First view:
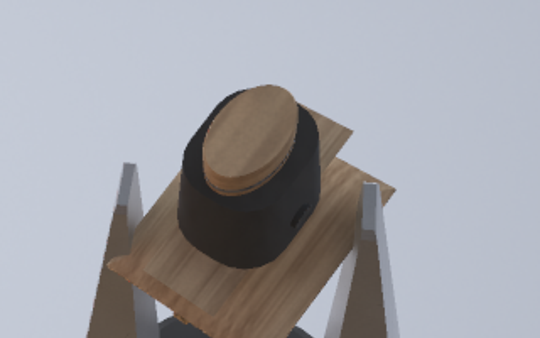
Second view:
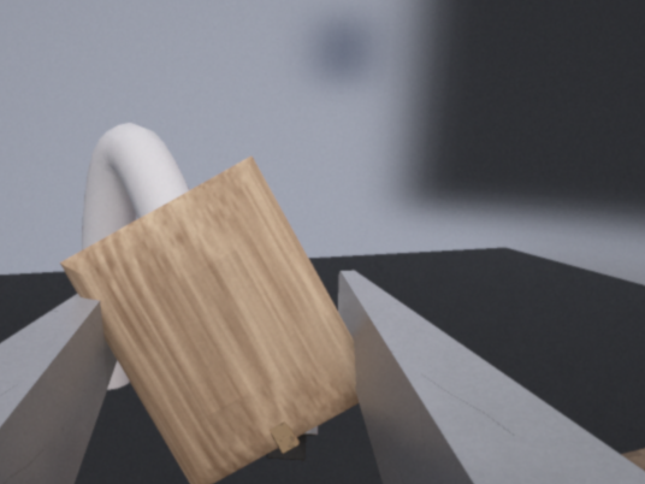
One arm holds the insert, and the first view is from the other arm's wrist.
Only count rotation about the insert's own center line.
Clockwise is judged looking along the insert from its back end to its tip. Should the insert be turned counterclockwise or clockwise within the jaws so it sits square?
Clockwise
